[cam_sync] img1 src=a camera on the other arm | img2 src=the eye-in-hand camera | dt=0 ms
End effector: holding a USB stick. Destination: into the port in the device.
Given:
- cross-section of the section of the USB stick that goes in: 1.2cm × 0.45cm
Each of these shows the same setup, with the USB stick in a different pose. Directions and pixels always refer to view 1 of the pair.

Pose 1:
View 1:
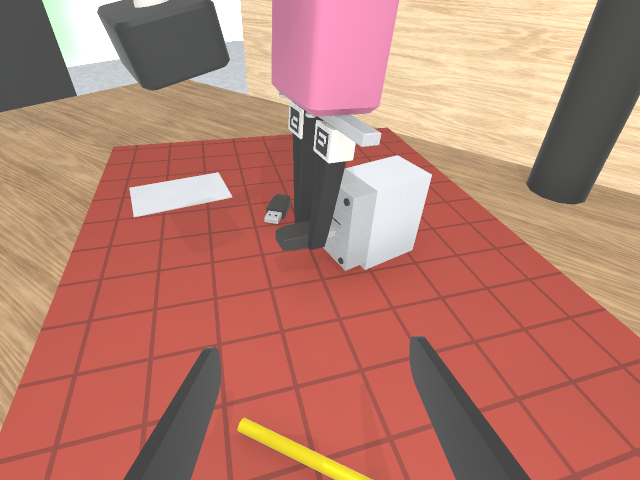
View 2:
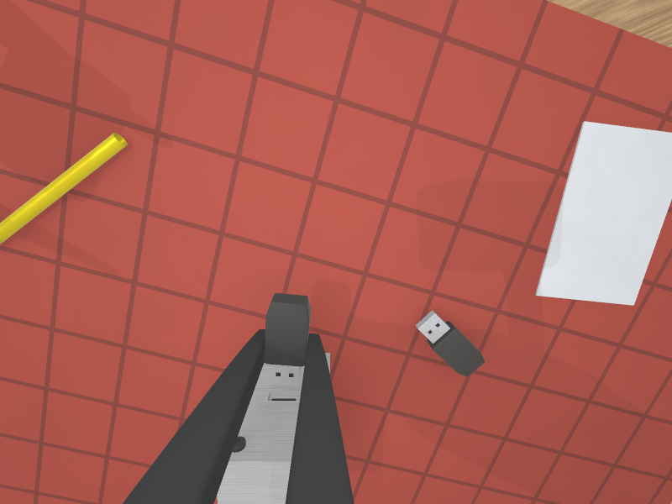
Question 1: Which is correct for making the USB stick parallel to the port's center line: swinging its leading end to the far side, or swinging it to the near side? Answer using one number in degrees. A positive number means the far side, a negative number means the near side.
1
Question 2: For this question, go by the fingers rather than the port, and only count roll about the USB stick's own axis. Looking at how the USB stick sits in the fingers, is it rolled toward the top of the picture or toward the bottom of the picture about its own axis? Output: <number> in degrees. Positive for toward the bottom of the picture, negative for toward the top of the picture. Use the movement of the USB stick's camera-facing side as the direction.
0
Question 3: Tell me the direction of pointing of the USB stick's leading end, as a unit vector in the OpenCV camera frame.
[0.88, -0.20, 0.42]
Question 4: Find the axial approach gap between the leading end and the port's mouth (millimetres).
3.1

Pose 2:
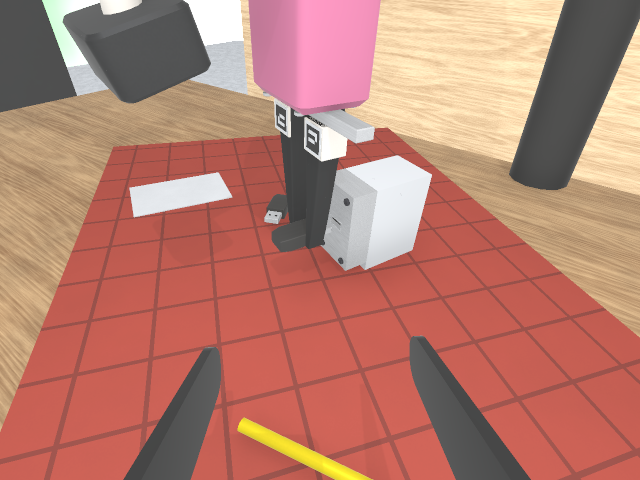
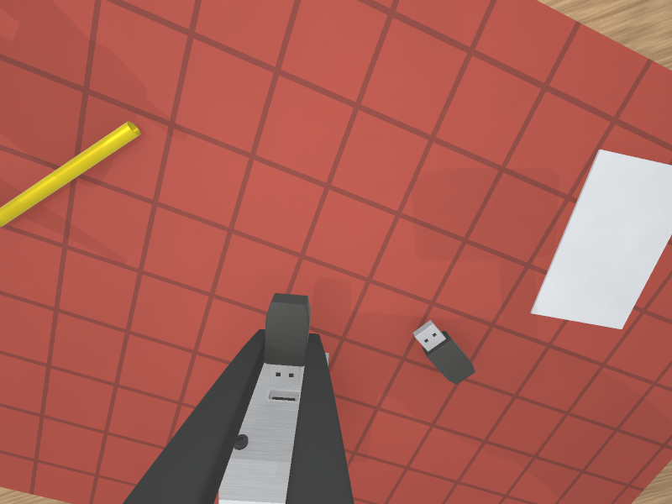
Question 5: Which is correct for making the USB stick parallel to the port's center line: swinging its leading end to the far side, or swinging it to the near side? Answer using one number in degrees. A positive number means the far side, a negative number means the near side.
0
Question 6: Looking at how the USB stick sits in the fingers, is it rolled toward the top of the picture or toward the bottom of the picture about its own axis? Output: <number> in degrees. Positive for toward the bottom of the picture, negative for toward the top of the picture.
0
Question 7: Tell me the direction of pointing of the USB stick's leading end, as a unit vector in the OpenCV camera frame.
[0.85, -0.30, 0.44]
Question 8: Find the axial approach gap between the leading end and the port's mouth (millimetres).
6.6

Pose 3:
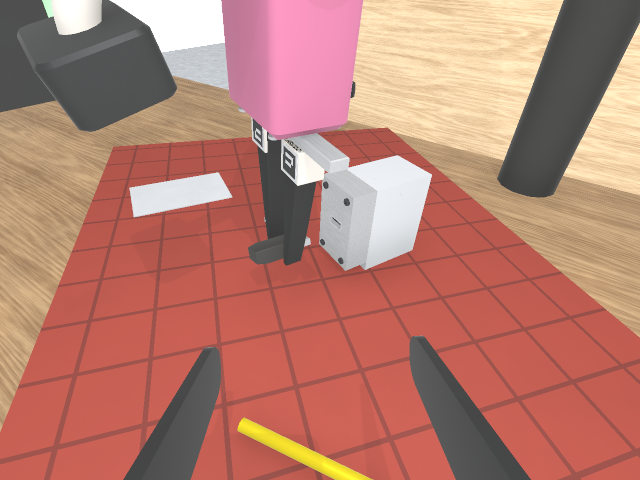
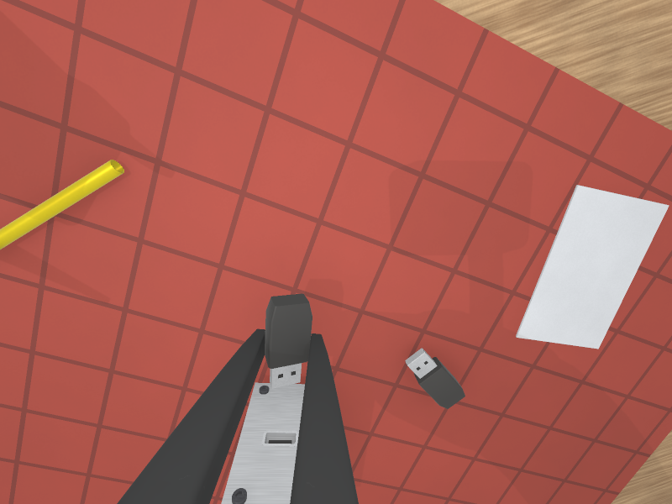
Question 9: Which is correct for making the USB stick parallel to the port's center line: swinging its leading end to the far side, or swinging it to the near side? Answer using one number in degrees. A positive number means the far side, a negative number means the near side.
-1
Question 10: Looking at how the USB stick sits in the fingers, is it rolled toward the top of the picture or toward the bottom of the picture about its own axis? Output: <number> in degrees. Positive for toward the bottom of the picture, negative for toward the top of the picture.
-23
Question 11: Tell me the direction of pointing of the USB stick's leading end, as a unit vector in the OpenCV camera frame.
[0.85, -0.27, 0.46]
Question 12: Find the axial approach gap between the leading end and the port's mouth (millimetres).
22.8
